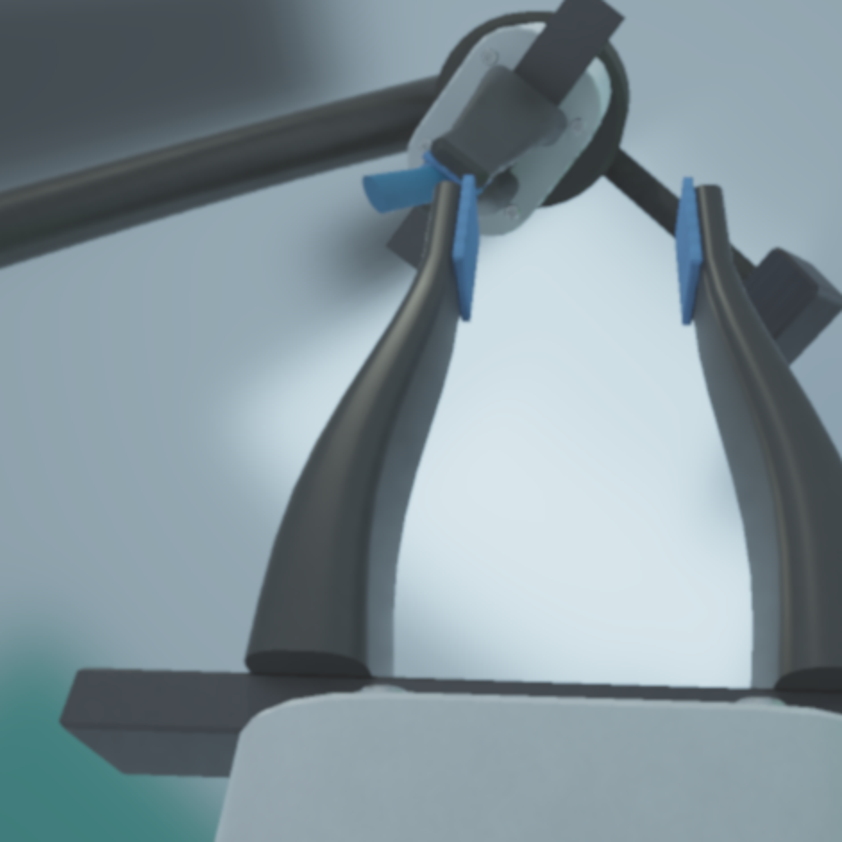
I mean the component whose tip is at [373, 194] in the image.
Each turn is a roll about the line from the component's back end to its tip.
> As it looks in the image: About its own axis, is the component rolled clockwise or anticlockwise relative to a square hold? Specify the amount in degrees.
24° clockwise
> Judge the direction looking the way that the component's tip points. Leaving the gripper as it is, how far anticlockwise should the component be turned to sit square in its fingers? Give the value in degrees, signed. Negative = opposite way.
-24
